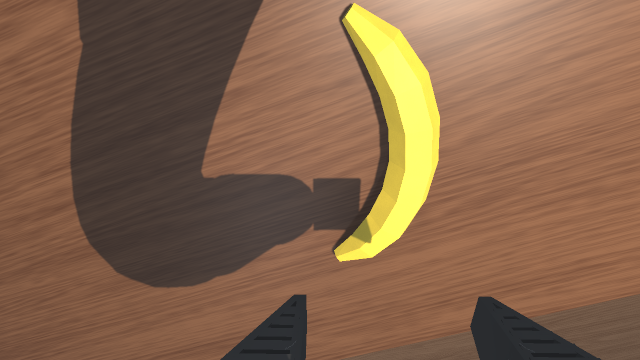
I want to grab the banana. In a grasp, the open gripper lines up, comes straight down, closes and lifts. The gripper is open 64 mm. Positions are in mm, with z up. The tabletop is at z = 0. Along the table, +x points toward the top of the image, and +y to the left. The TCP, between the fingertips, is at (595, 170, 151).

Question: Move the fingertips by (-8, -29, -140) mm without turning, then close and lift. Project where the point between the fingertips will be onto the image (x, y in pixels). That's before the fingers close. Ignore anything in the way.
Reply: (400, 165)

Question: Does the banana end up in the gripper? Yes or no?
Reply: Yes
